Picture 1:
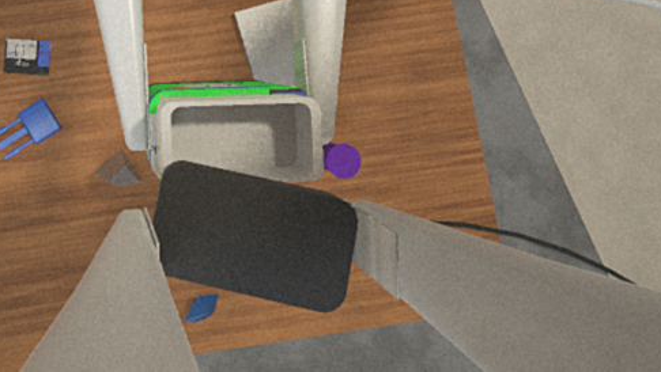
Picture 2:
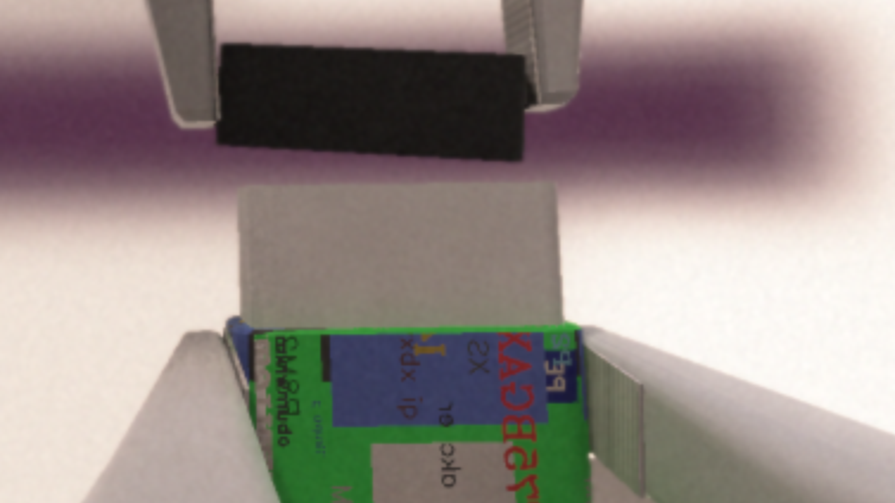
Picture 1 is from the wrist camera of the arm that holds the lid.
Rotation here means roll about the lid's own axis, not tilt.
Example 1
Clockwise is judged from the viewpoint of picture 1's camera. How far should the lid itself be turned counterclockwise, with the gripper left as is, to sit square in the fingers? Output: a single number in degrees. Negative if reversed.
13.9
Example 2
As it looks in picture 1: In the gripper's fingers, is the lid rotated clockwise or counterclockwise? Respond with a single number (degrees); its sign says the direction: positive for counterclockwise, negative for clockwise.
-13.9
